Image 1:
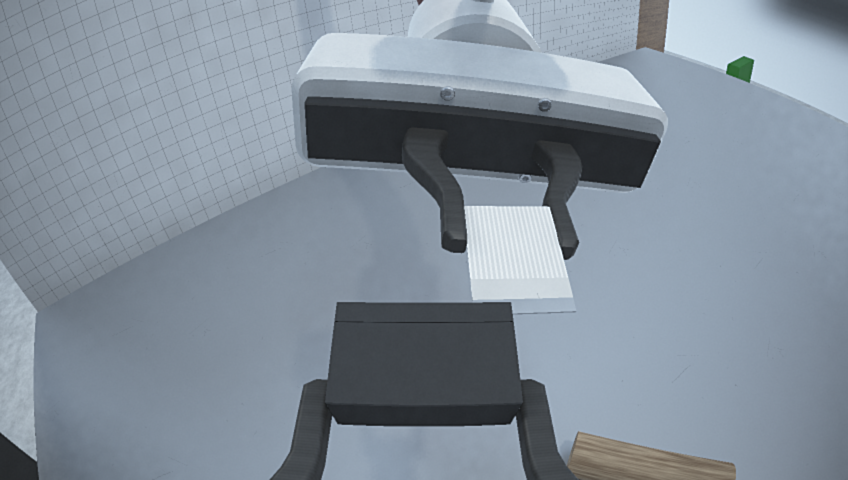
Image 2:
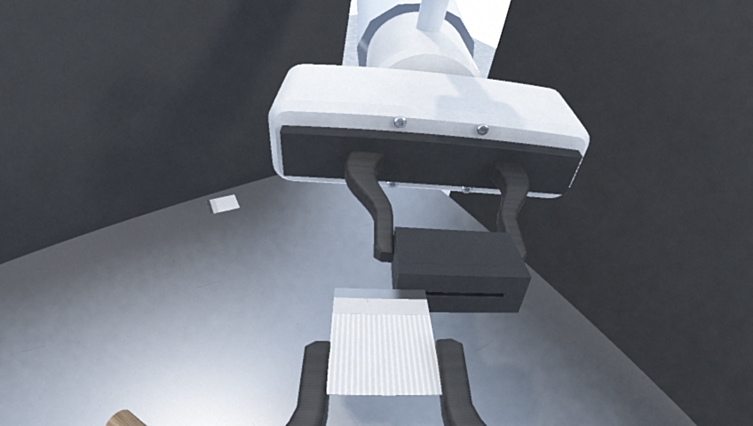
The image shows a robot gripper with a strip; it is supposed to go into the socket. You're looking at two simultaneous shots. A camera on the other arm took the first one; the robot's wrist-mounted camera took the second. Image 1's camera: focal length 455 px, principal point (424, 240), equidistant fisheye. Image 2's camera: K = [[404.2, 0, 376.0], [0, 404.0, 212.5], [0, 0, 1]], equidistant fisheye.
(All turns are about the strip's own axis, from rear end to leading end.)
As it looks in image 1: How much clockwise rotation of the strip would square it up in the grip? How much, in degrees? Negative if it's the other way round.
4
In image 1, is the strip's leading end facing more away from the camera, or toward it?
Toward
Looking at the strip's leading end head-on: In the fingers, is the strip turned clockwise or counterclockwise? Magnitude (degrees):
4° counterclockwise
